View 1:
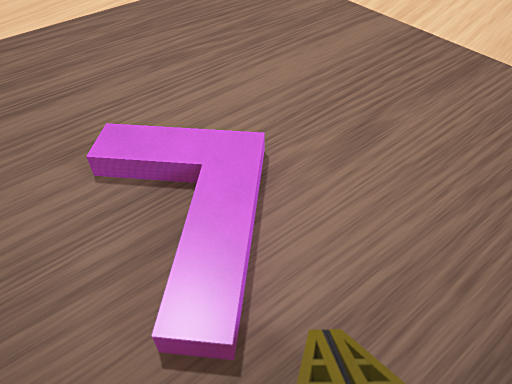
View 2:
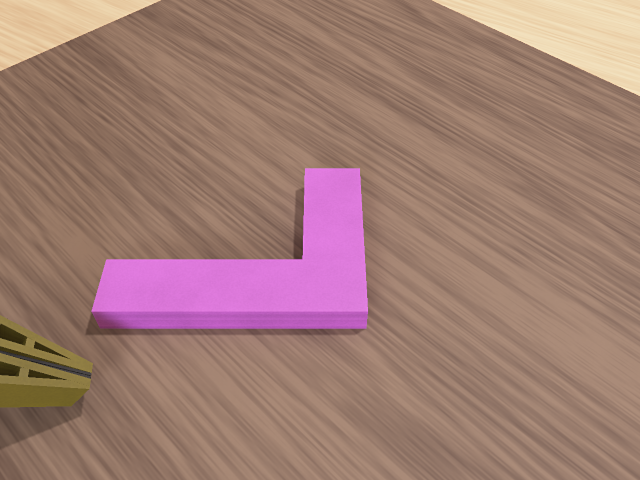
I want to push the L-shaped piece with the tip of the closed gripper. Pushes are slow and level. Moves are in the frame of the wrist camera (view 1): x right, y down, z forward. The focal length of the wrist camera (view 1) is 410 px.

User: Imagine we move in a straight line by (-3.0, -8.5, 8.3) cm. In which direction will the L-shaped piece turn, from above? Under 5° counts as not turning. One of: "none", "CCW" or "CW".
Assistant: CCW

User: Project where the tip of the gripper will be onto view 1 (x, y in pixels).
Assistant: (242, 131)

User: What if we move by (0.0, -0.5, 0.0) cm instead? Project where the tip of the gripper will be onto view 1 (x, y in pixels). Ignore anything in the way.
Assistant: (325, 335)
